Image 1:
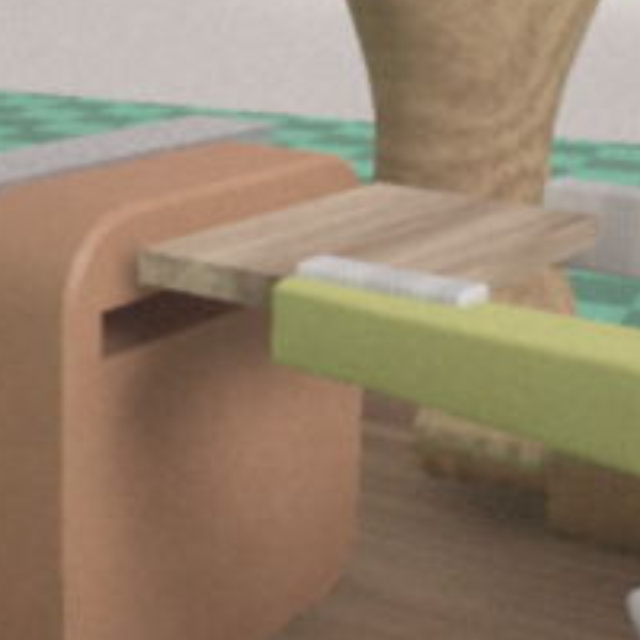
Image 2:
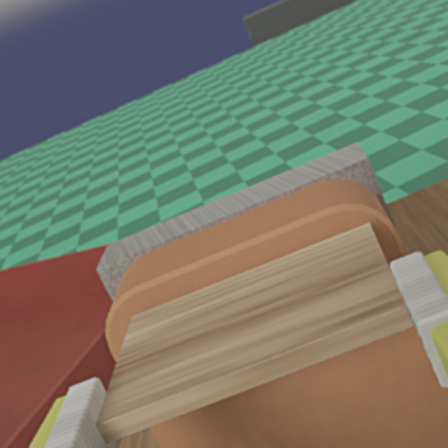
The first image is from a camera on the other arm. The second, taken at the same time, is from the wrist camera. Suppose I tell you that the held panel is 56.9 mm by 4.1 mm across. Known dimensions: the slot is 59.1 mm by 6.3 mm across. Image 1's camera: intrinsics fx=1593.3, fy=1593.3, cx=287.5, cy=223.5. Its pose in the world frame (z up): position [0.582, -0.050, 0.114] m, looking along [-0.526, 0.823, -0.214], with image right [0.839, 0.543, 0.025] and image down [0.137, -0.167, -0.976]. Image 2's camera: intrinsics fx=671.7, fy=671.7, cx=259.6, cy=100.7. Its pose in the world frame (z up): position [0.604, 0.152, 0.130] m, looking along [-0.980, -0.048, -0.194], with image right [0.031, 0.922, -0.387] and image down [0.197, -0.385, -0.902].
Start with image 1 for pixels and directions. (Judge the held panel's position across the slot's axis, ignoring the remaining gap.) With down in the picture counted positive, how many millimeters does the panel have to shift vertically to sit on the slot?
9 mm
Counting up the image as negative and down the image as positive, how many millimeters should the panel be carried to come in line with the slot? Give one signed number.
+9 mm
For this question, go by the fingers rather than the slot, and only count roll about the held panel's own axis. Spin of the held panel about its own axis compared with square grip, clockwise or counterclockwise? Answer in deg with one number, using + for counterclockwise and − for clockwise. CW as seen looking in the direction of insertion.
0.0
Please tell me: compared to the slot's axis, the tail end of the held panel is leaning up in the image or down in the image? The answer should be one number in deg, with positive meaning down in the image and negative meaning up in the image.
0.4
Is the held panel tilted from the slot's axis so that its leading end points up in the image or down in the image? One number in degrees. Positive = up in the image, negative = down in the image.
0.4
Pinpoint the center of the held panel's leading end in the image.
(270, 227)
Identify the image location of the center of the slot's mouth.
(238, 288)
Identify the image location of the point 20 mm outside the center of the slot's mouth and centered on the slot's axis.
(363, 312)
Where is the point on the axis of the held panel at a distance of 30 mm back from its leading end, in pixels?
(465, 260)
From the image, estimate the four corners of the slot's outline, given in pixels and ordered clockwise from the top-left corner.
(101, 311), (348, 229), (347, 269), (101, 360)
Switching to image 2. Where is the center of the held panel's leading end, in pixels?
(252, 277)
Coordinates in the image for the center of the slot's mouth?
(256, 307)
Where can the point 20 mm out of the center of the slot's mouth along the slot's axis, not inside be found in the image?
(258, 357)
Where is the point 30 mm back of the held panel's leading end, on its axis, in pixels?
(253, 355)
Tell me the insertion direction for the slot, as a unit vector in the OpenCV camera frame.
[-0.03, -0.20, 0.98]
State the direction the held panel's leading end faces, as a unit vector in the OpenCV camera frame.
[-0.01, -0.21, 0.98]
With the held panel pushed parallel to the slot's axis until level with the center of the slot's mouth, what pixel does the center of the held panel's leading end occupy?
(252, 270)
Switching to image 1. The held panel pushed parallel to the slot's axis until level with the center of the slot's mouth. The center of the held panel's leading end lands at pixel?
(250, 223)
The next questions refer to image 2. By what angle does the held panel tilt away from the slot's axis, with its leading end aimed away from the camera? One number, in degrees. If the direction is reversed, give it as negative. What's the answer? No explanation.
-0.4
